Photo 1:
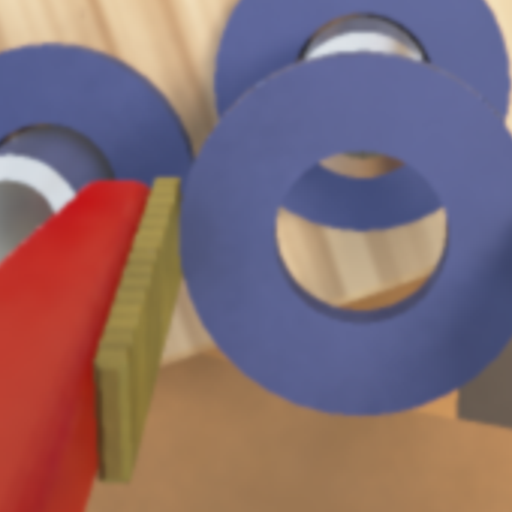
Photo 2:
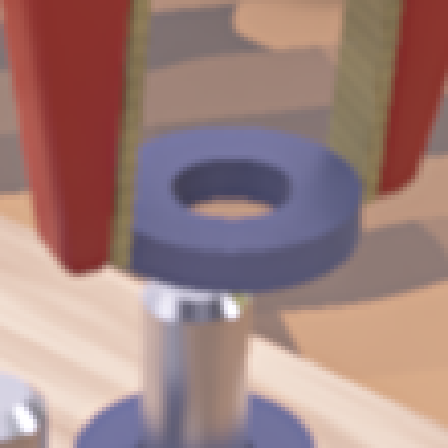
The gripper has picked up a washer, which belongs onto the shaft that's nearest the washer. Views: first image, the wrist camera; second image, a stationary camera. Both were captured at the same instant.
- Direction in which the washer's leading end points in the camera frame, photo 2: [-0.02, 0.91, 0.40]

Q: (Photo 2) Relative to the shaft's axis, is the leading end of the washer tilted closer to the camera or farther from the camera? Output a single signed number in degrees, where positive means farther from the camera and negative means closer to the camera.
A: 0.0
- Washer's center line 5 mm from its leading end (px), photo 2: (232, 190)

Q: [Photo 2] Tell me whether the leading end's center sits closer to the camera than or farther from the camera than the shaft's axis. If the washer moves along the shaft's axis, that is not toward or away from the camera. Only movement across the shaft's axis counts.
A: Closer
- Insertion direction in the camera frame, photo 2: [-0.02, 0.91, 0.40]
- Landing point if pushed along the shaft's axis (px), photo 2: (230, 315)
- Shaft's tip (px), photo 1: (362, 107)
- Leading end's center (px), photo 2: (231, 230)
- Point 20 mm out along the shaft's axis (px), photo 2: (196, 121)
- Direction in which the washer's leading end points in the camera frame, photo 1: [0.00, -0.16, 0.99]
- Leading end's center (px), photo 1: (361, 227)
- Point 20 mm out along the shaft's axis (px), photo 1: (363, 133)
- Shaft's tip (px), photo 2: (195, 280)
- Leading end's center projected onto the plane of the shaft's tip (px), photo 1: (361, 207)
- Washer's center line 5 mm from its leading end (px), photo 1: (361, 237)

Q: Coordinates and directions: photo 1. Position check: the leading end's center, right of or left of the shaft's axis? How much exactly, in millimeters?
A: 0 mm
